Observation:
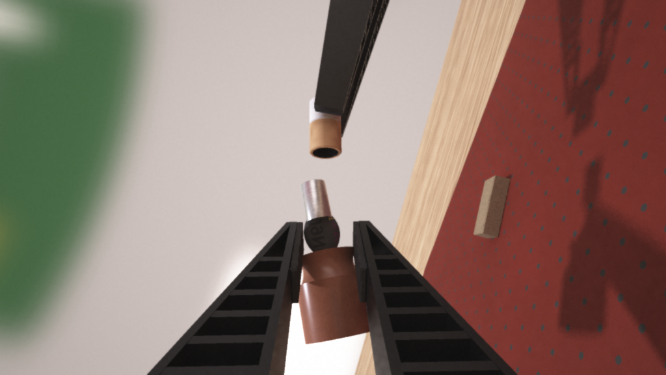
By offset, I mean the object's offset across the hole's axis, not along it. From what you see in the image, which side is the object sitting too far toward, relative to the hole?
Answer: The left
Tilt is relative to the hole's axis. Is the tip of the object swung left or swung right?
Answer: It's swung left.
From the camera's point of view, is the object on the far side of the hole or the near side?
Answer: The near side
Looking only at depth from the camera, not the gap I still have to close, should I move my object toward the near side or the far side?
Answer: Toward the far side.
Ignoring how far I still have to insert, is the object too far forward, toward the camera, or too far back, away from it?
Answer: It's too far forward.
